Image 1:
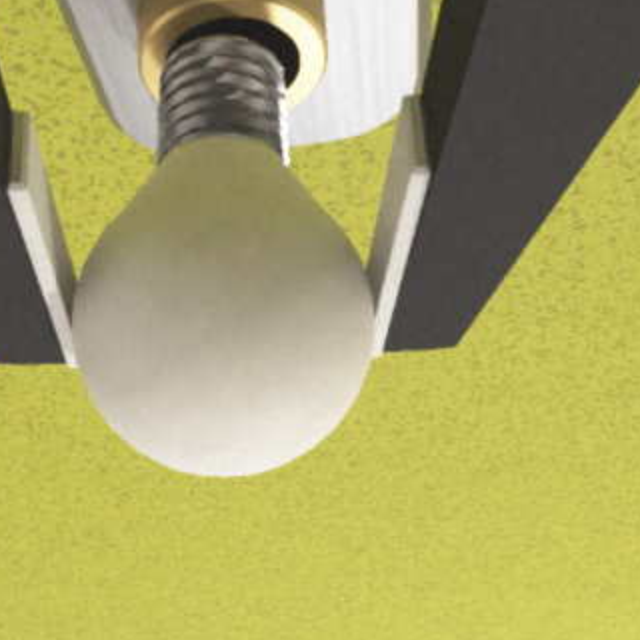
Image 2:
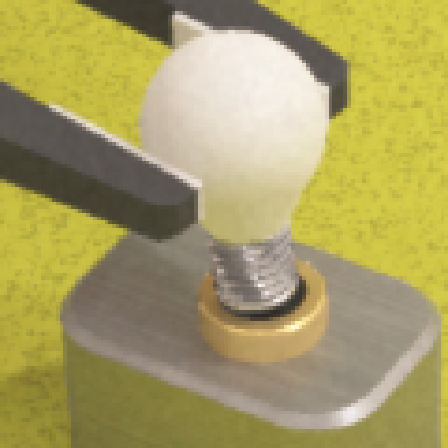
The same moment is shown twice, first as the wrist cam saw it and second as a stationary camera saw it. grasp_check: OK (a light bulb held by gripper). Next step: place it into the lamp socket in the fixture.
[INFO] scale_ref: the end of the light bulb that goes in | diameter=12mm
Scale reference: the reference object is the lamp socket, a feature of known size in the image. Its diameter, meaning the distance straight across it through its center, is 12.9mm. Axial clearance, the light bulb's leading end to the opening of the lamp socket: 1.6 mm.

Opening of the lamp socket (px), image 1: (232, 66)
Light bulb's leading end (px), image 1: (221, 80)
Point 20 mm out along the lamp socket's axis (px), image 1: (240, 253)
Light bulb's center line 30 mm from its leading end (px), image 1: (223, 359)
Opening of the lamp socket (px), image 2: (261, 291)
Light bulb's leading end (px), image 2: (256, 286)
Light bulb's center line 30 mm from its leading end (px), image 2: (230, 106)
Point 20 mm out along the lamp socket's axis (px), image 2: (257, 176)
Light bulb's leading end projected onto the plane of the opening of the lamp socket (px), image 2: (256, 294)
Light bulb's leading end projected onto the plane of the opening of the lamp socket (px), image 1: (221, 66)
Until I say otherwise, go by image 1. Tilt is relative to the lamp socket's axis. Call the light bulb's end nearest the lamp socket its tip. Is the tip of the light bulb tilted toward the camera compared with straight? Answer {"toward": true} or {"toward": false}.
{"toward": false}
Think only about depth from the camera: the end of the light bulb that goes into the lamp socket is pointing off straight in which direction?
Away from the camera
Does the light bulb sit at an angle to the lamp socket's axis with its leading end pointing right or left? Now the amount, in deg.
Right, 1.3°
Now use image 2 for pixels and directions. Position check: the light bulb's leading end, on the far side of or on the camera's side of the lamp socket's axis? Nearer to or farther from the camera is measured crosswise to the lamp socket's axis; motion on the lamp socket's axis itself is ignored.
Camera's side
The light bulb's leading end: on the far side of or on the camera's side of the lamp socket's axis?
Camera's side
